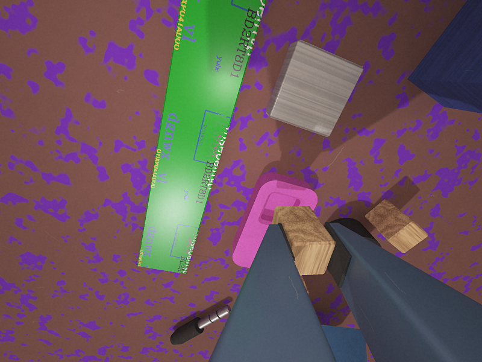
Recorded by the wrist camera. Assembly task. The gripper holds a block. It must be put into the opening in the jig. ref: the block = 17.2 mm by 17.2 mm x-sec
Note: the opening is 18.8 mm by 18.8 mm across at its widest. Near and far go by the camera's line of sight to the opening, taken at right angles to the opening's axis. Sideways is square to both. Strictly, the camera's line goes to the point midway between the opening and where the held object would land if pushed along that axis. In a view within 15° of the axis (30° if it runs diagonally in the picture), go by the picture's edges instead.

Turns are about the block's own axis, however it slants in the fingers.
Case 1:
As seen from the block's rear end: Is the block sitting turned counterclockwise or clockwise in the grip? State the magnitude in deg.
Clockwise, 3.9°
